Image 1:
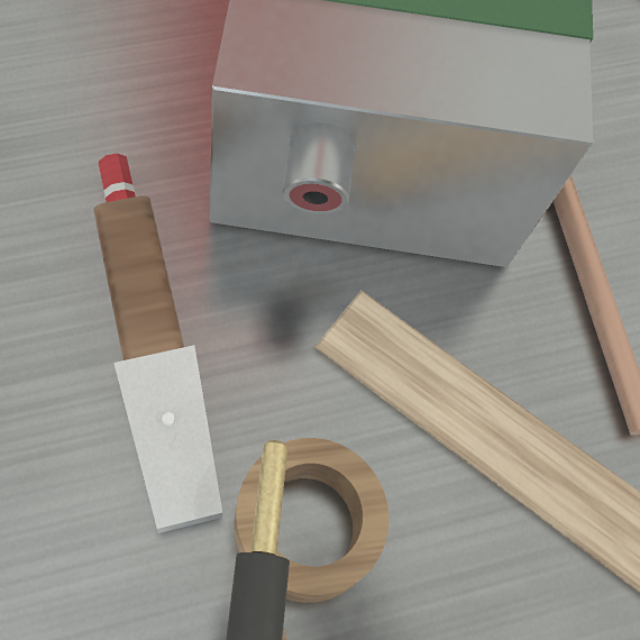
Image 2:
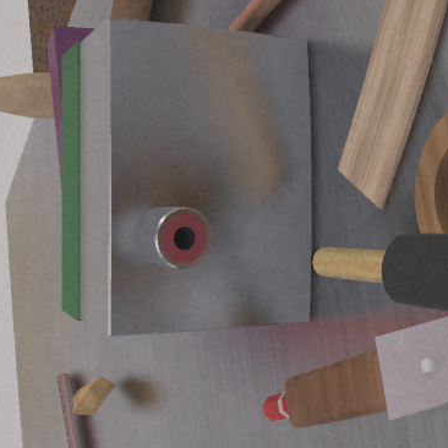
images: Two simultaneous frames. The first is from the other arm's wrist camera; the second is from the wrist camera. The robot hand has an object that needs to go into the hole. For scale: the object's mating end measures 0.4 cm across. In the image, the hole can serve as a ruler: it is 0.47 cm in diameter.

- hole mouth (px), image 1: (315, 197)
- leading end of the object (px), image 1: (275, 442)
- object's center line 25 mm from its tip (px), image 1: (257, 606)
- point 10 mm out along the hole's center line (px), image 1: (309, 245)
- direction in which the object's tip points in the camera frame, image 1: [0.12, -0.87, 0.48]
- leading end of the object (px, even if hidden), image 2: (322, 261)
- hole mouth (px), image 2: (184, 238)
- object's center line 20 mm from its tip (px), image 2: (419, 269)
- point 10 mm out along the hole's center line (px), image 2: (206, 240)
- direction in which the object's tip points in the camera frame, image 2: [-0.23, 0.02, 0.97]
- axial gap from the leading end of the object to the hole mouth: 46.1 mm
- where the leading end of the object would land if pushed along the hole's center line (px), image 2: (188, 244)
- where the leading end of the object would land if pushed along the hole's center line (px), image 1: (308, 198)

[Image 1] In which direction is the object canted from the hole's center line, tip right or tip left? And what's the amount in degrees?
left, 1.3°

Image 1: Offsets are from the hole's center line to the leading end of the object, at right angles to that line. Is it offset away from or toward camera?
Away

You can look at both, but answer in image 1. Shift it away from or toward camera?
Toward

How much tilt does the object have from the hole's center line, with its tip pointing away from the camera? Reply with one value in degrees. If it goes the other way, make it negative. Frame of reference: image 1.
0.9

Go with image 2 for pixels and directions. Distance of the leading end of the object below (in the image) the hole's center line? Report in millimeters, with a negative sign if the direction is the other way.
1.1
